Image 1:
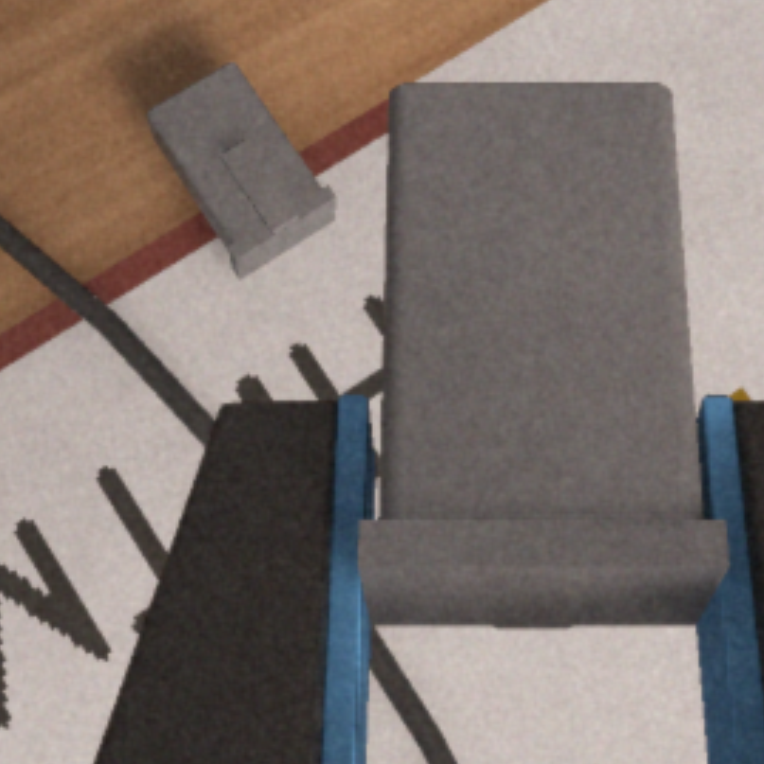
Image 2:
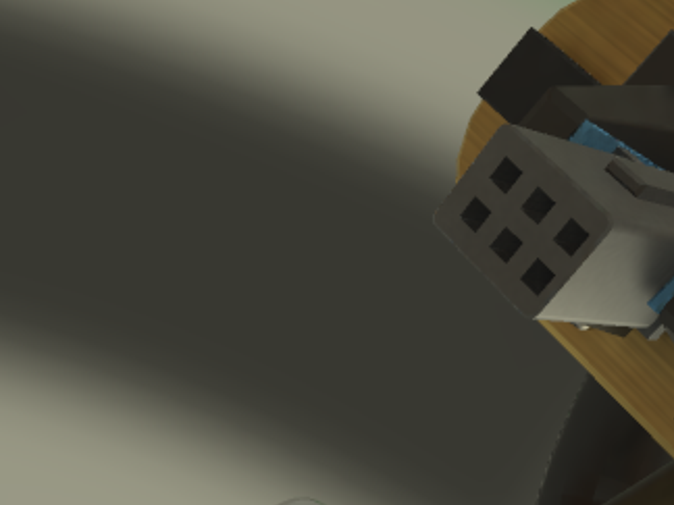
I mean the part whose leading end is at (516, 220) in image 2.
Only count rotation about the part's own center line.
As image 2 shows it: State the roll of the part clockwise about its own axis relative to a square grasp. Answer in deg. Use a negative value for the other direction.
0

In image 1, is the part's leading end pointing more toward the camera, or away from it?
Away

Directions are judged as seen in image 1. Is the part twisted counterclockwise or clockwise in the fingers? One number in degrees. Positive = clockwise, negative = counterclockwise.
0

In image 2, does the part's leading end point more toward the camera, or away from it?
Toward
